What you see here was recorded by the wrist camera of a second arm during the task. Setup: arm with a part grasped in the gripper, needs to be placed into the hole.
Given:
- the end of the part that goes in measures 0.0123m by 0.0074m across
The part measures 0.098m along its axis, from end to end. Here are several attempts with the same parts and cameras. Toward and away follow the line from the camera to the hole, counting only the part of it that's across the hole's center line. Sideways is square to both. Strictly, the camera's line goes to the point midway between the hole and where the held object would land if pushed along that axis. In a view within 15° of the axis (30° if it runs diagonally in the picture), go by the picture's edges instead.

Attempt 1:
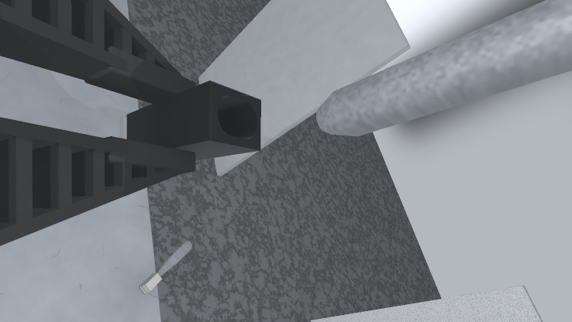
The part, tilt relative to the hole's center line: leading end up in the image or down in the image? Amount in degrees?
down, 9°
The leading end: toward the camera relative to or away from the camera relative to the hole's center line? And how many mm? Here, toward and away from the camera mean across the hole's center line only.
away, 0.1 mm

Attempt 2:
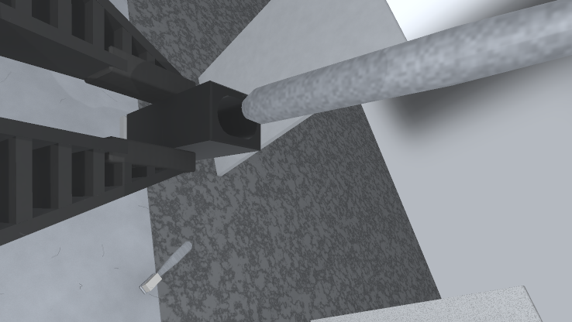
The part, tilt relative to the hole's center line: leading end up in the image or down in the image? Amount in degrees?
up, 1°
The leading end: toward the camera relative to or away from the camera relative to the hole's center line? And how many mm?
toward, 0.5 mm

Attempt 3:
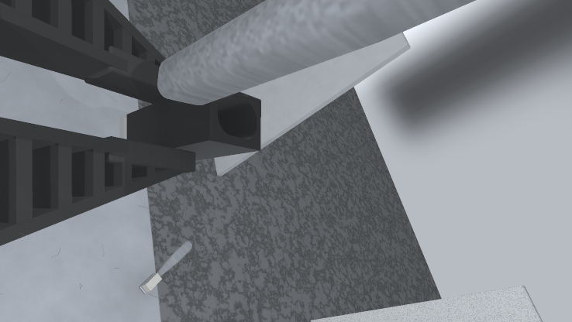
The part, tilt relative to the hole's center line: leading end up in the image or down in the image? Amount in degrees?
down, 1°
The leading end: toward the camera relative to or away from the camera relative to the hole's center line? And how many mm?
toward, 16.8 mm

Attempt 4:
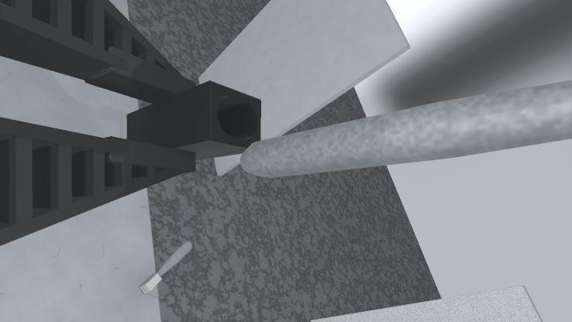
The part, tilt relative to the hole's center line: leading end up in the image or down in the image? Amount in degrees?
down, 2°
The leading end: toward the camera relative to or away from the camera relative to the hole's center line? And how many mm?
toward, 3.1 mm

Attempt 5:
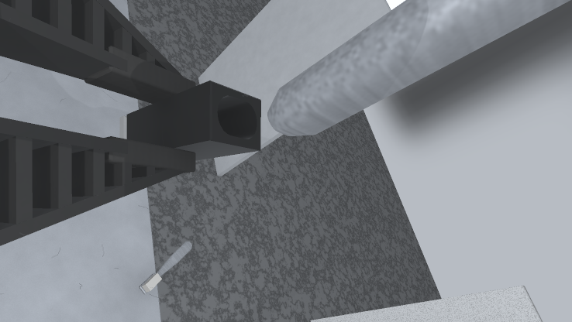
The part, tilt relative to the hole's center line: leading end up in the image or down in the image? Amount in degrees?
down, 17°
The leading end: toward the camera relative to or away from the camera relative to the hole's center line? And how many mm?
toward, 9.6 mm

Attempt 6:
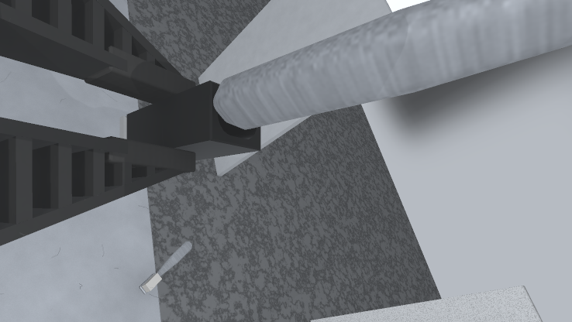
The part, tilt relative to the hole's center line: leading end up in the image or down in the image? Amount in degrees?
0°
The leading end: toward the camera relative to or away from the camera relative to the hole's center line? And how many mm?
toward, 4.3 mm

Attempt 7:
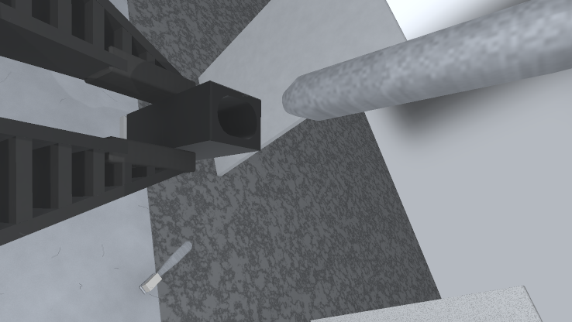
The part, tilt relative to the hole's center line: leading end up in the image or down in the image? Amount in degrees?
0°
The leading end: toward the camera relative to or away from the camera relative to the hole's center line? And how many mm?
0.0 mm

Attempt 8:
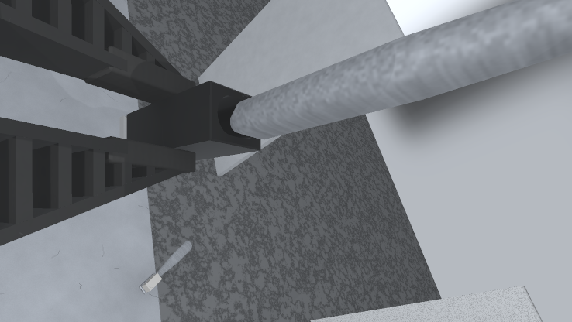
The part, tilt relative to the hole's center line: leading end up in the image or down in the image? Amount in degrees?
down, 3°
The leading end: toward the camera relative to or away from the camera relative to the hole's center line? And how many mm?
0.0 mm
